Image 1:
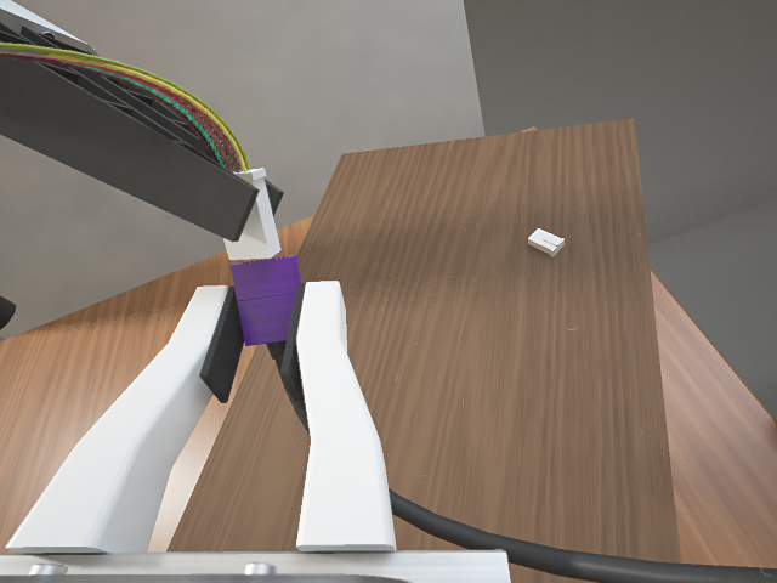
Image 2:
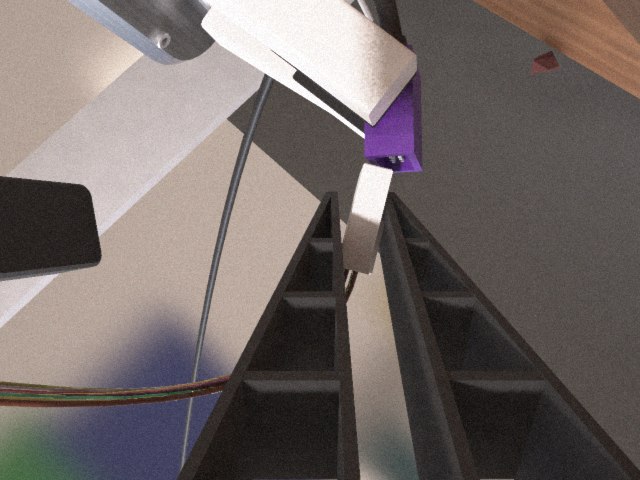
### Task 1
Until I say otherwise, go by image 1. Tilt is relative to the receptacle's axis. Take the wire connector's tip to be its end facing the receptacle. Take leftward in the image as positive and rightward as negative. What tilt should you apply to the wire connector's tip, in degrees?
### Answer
4.2°
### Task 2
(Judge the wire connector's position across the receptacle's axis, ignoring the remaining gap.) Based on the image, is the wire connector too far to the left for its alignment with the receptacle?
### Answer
Yes
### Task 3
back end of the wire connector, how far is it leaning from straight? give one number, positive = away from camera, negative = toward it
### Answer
-14.2°
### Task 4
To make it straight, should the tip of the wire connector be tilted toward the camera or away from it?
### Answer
The tip should be tilted 14.2° toward the camera.
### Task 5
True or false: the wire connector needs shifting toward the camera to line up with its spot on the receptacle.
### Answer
False
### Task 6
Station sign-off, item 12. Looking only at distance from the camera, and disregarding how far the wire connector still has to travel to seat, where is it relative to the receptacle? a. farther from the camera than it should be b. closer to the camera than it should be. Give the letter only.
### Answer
b
